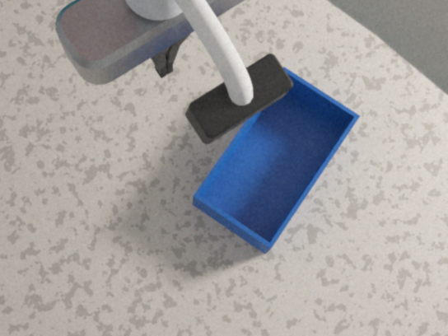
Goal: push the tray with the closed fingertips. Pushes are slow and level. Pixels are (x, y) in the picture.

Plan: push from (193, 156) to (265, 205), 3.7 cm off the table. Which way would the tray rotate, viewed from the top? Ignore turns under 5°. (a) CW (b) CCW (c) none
b
